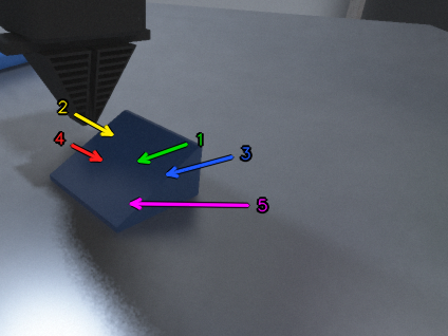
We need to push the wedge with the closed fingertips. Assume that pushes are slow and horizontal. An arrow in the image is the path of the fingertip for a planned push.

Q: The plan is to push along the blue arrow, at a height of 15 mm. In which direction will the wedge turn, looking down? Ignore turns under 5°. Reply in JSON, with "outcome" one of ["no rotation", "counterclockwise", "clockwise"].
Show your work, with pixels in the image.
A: The push goes from [231, 157] to [168, 174].
In the image, it goes mostly left.
The center of mass is at [133, 167]. Projected to the push's height, it's at [133, 157].
The push's line passes below the center of mass.
Pushing left, below the center of mass, turns it clockwise.
Answer: {"outcome": "clockwise"}
